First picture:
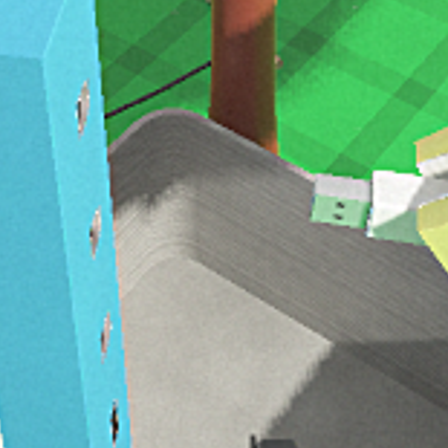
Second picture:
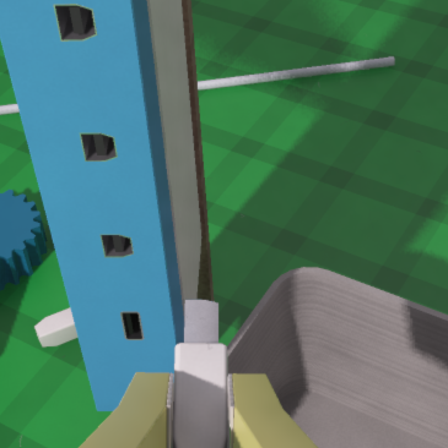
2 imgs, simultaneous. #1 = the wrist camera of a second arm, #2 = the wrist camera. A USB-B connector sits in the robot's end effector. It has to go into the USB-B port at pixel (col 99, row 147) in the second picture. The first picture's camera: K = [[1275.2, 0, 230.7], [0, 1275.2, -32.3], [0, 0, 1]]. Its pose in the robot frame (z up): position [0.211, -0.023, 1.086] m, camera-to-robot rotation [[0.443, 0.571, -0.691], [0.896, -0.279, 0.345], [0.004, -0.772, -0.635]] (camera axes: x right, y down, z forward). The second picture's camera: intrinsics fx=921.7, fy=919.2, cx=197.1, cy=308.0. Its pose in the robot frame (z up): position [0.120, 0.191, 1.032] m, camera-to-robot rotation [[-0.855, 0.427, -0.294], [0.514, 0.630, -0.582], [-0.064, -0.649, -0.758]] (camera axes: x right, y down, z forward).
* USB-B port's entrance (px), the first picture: (95, 231)
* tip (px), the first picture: (313, 194)
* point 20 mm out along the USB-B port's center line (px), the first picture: (197, 242)
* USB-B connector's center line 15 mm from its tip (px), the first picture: (383, 204)
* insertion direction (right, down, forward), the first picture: [-0.99, -0.09, 0.11]
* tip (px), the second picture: (201, 309)
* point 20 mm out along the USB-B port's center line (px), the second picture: (87, 203)
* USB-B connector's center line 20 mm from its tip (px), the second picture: (200, 387)
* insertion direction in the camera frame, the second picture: [0.06, -0.76, 0.65]
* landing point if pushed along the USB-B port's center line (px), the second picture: (210, 186)
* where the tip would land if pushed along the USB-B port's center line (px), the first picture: (126, 173)
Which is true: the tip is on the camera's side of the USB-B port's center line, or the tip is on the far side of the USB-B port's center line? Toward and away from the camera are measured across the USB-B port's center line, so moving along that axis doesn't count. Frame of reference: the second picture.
far side
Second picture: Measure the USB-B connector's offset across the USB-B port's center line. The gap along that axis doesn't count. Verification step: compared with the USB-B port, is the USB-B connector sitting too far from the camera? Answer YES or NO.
YES
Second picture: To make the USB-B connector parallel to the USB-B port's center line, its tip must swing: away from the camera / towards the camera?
away
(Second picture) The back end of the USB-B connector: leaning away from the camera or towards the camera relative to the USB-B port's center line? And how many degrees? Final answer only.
5° away
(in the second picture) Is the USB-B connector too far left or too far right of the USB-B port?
right
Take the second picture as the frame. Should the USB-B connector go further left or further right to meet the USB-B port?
left
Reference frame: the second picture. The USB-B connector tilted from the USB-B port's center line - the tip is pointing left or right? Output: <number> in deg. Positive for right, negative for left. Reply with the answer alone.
-3
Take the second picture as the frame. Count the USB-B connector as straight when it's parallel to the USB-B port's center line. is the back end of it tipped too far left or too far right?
right
